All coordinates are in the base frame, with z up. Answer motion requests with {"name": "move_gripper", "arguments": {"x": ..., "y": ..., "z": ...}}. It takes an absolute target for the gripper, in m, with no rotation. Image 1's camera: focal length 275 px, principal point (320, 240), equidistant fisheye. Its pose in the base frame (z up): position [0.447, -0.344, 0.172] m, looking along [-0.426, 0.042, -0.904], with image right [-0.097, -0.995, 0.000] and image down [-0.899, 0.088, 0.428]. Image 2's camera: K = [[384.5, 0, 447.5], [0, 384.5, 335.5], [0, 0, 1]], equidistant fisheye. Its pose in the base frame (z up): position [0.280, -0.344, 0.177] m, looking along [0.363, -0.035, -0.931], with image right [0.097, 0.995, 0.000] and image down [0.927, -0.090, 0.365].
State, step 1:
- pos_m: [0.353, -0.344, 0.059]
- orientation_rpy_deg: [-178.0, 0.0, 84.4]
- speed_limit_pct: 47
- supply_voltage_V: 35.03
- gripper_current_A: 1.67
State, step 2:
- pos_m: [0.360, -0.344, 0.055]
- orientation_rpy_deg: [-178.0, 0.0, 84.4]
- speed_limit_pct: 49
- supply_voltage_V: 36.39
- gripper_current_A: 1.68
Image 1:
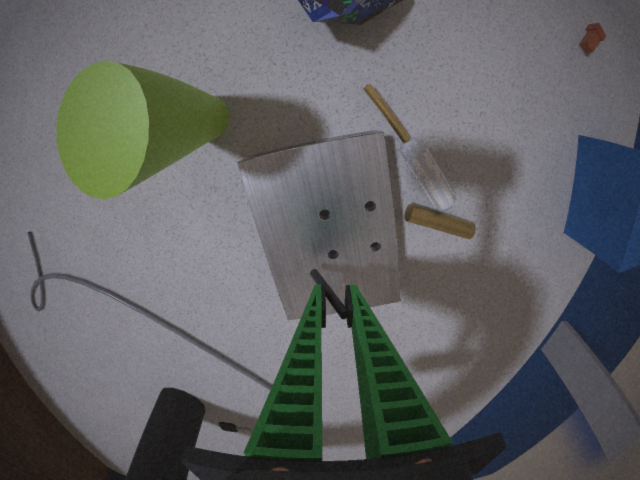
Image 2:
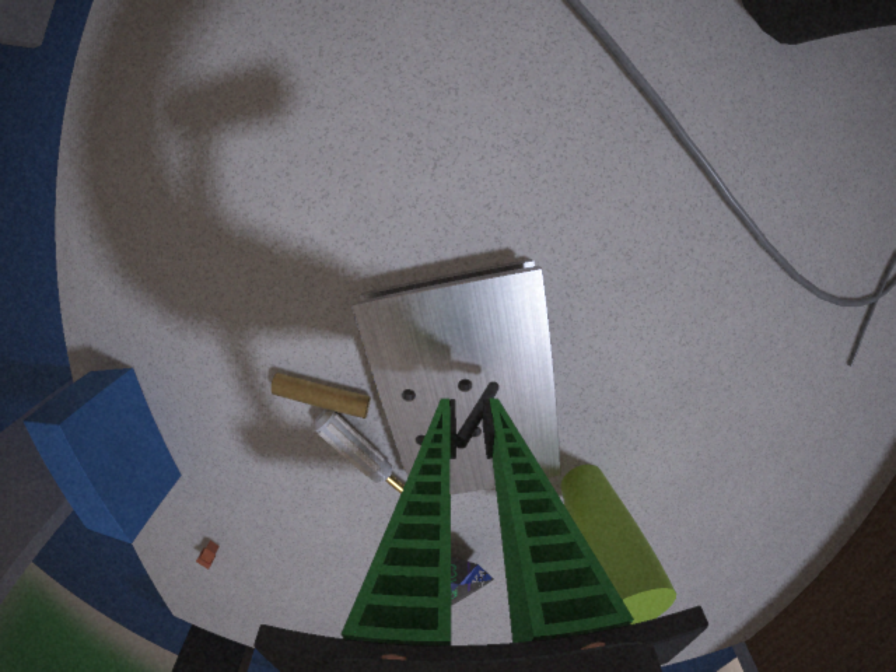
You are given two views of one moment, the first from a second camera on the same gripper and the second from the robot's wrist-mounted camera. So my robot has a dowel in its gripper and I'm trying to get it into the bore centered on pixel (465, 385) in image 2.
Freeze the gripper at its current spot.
{"name": "move_gripper", "arguments": {"x": 0.360, "y": -0.344, "z": 0.055}}
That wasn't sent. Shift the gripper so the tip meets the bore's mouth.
{"name": "move_gripper", "arguments": {"x": 0.365, "y": -0.356, "z": 0.043}}
